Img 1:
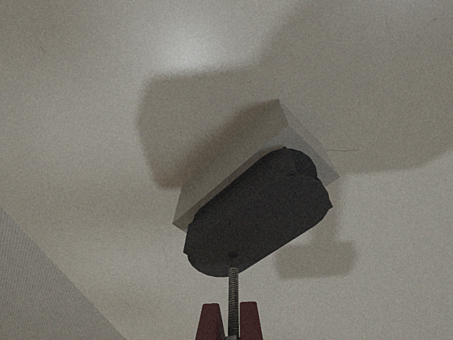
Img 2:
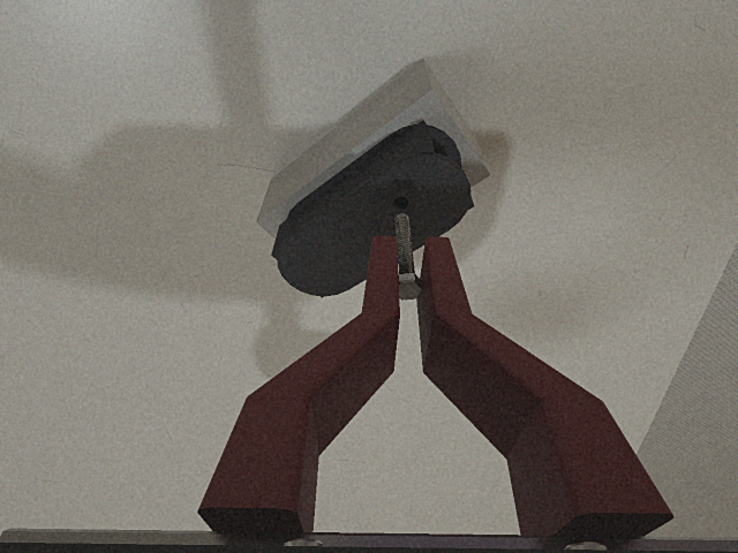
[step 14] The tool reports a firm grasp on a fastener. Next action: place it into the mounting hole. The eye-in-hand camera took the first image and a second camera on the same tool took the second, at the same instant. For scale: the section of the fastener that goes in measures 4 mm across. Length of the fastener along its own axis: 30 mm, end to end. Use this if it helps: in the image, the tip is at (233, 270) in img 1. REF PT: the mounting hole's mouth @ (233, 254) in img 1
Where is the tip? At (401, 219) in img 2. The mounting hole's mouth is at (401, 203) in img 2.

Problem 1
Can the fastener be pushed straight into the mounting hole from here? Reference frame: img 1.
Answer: Yes. It's lined up and straight, so push it straight in.
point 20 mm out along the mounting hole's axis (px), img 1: (233, 297)
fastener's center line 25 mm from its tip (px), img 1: (233, 333)
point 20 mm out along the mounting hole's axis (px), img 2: (404, 244)
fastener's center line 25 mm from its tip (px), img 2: (407, 277)
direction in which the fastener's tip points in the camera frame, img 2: [0.00, -0.65, 0.76]
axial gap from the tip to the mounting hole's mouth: 8.0 mm
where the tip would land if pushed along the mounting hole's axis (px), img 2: (400, 203)
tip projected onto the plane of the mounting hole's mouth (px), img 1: (233, 254)
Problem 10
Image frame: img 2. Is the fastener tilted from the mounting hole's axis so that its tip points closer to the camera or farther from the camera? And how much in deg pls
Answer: farther, 0.1°
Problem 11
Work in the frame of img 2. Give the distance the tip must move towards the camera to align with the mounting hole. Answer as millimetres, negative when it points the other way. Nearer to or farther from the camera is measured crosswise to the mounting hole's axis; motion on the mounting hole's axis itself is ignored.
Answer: 0.1
